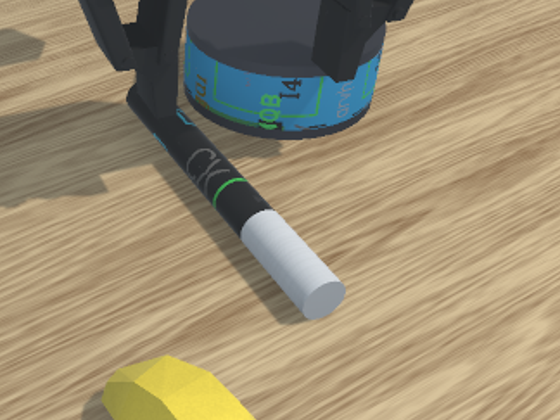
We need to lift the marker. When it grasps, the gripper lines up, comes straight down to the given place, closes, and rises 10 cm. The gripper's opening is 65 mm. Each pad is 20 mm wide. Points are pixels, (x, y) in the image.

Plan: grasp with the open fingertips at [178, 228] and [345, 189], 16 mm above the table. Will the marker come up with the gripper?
No.
